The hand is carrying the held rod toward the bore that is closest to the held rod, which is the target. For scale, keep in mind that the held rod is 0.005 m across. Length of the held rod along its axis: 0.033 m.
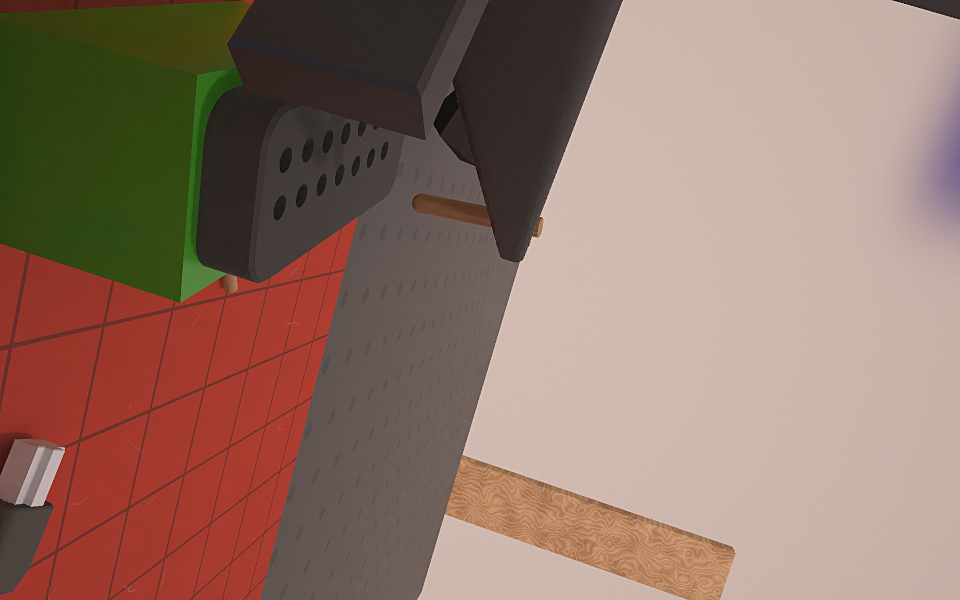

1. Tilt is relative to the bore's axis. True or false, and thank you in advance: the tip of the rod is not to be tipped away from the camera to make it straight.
True
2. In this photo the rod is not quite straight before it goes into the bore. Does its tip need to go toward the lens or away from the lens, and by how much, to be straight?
Toward the lens, 6°
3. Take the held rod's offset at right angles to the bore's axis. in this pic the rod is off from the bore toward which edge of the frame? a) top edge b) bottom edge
b
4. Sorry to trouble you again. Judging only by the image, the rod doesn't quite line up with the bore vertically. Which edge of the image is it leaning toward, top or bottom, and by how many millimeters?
Bottom, 1.1 mm
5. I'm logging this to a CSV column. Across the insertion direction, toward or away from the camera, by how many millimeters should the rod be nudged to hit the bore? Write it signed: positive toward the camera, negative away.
2.9
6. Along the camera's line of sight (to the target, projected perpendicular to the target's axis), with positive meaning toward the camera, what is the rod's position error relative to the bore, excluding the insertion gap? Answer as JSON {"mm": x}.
{"mm": -2.9}
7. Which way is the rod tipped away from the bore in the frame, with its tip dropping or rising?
dropping
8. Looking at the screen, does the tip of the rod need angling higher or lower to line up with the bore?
Higher
